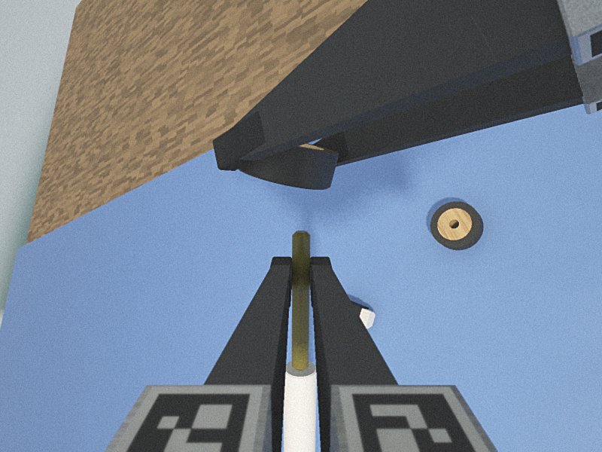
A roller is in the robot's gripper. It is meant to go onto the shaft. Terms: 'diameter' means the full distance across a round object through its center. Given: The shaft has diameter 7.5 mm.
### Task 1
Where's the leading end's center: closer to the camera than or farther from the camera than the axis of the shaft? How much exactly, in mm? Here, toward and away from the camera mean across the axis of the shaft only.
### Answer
Farther, 6 mm
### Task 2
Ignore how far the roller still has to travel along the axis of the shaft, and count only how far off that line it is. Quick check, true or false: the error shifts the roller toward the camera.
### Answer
False
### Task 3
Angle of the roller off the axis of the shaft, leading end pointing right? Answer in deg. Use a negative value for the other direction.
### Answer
-12
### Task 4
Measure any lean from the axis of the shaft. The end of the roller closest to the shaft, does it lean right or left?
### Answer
It leans left.
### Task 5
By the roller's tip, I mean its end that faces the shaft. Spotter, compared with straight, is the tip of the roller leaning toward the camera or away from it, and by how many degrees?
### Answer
Away from the camera, 6°
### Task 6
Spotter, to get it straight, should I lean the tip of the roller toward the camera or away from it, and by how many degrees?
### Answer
Toward the camera, 6°
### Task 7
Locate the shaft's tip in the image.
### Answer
(301, 231)
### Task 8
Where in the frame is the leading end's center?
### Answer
(283, 176)
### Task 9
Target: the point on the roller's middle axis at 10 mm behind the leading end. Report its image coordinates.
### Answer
(288, 152)
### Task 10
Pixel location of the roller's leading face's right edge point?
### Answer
(330, 187)
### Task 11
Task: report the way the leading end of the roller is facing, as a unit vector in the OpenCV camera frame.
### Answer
[-0.22, 0.94, 0.27]
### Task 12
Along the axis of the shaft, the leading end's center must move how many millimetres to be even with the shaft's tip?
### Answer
22 mm
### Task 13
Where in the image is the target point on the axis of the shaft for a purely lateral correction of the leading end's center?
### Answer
(301, 177)
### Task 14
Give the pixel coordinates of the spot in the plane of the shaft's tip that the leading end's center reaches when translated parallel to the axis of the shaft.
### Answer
(283, 228)
